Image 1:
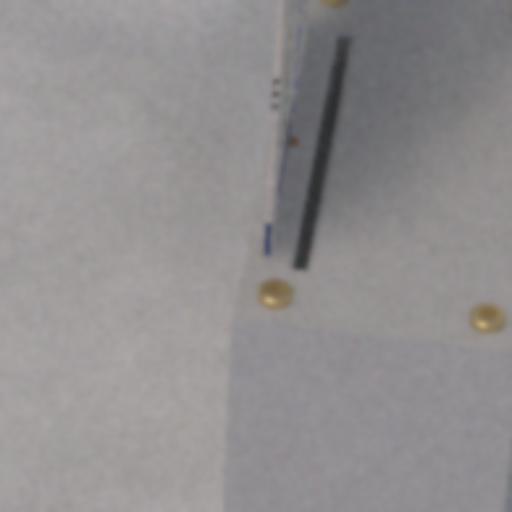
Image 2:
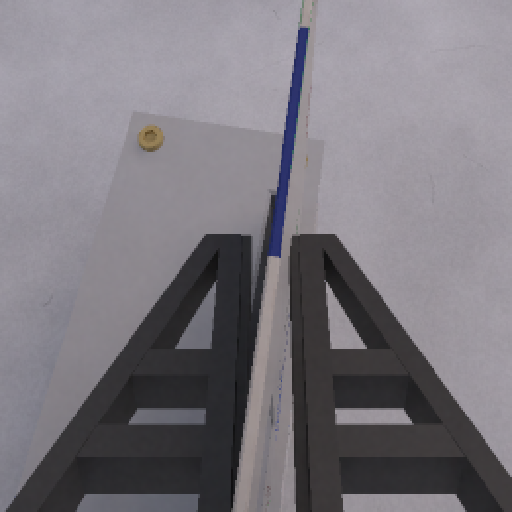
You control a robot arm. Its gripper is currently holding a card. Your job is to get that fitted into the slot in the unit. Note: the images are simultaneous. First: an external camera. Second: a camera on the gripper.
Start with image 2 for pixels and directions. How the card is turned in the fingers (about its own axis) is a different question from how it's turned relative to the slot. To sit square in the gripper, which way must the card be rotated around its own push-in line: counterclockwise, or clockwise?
It must be rotated counterclockwise, by 8.1 degrees.
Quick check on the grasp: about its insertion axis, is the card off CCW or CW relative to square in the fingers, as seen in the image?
CW
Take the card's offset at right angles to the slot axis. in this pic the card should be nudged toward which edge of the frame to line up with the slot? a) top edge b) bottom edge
a
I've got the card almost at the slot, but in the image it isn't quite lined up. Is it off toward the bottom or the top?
bottom
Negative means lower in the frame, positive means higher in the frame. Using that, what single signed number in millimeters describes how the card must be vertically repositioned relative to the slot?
+1.0 mm
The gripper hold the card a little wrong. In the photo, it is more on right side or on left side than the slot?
Right side
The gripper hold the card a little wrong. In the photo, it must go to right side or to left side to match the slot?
Left side
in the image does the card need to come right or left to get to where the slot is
left
